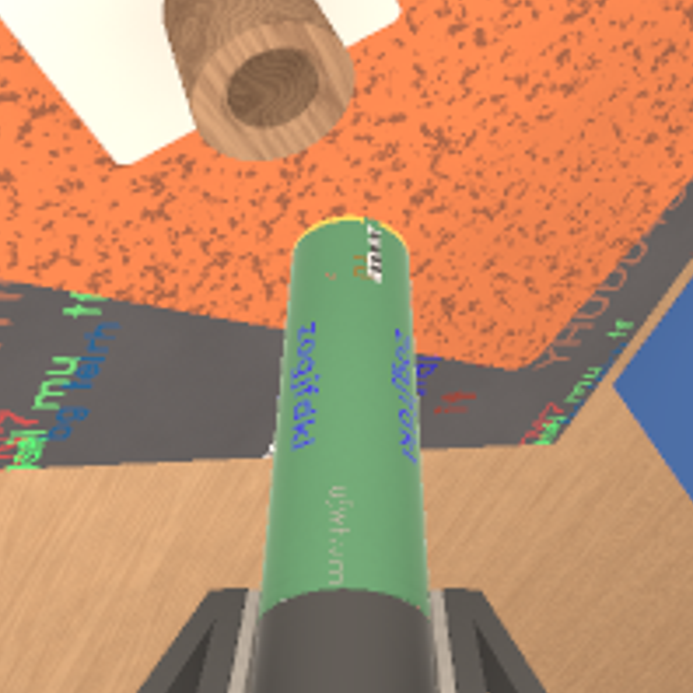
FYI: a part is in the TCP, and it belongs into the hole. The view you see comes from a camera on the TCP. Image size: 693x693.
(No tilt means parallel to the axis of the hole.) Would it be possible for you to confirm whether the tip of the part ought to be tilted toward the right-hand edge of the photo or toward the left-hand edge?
It ought to be tilted toward the left-hand edge.
